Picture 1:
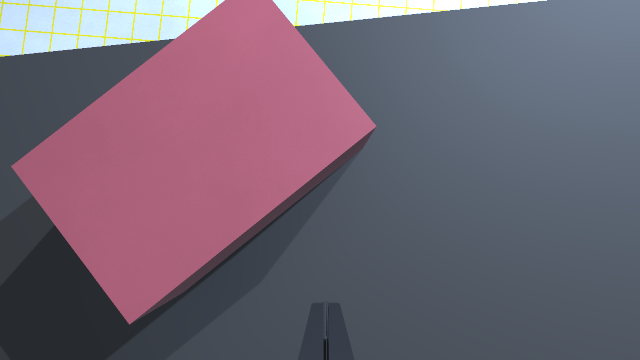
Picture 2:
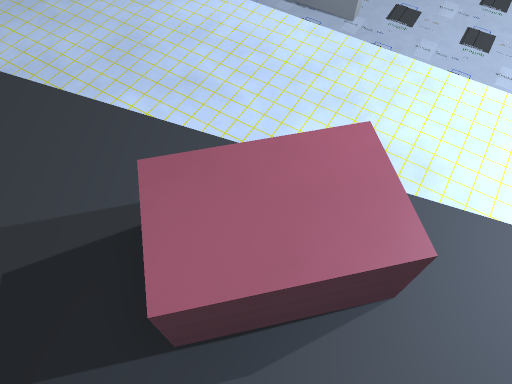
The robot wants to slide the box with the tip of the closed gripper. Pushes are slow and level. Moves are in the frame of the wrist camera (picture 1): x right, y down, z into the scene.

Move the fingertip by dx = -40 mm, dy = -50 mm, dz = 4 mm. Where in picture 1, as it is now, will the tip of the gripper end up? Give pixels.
[227, 185]

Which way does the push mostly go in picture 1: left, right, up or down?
up

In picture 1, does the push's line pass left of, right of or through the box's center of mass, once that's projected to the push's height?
Through it

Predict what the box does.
It slides along with almost no turn.

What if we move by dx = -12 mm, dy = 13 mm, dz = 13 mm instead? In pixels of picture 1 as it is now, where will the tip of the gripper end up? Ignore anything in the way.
[298, 331]

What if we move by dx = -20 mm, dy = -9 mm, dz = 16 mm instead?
[280, 279]
